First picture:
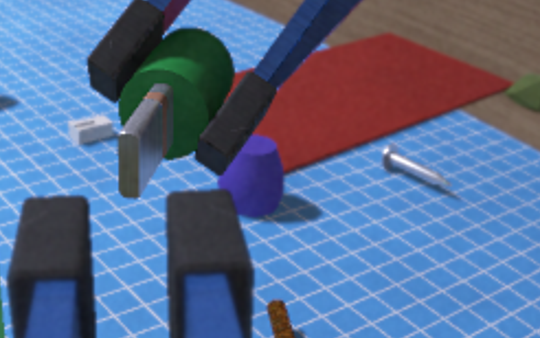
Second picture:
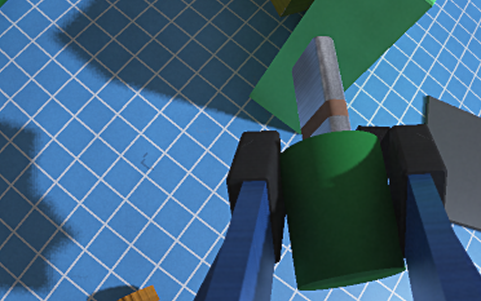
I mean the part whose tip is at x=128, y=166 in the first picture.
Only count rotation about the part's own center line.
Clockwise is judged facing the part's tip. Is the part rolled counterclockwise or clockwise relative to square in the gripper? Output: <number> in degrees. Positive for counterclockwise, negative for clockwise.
+26
